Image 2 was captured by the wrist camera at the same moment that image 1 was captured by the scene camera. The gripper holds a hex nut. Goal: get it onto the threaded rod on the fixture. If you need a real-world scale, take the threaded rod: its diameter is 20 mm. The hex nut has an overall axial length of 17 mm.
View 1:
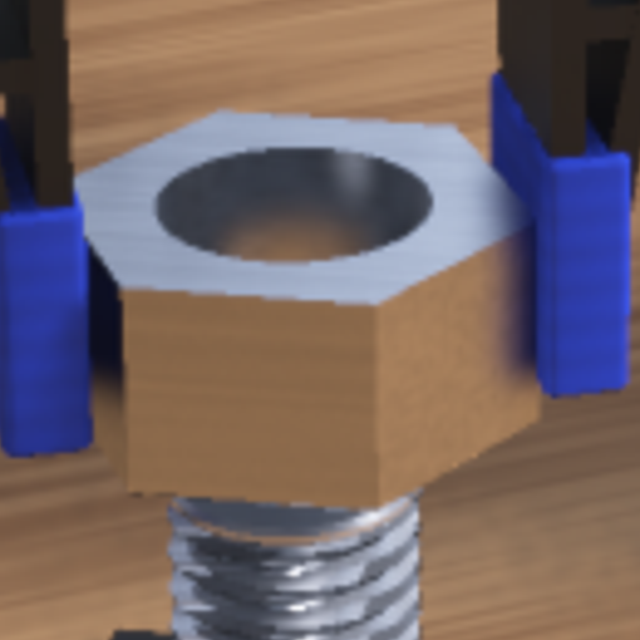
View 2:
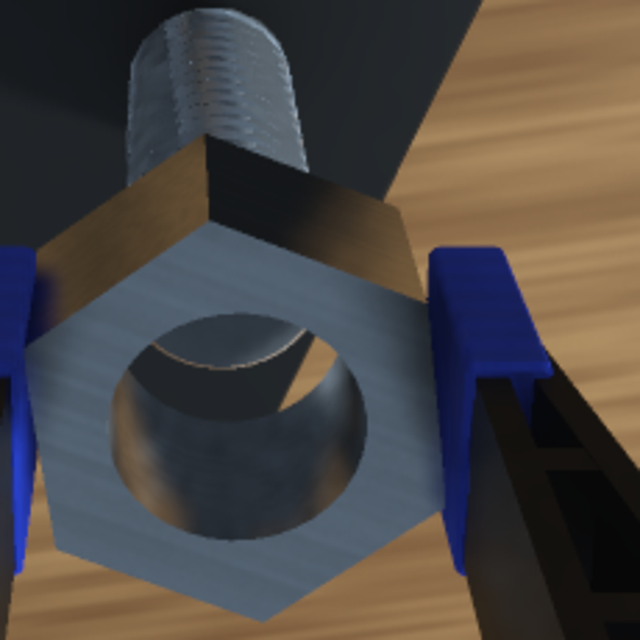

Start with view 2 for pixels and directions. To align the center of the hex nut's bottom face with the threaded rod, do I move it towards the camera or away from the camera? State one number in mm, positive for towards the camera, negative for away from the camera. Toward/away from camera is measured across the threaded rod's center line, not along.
1
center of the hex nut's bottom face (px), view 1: x=298, y=406
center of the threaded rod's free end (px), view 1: x=293, y=471
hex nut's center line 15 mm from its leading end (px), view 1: x=294, y=227
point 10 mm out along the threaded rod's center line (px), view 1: x=290, y=354
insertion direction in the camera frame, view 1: [-0.03, 0.91, 0.41]
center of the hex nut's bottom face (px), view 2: x=229, y=320
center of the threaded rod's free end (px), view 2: x=222, y=280
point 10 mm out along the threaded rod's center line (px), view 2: x=226, y=337
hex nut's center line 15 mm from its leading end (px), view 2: x=236, y=415
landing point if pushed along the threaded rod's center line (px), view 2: x=227, y=287
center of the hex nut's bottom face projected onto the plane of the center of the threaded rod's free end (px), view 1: x=300, y=475
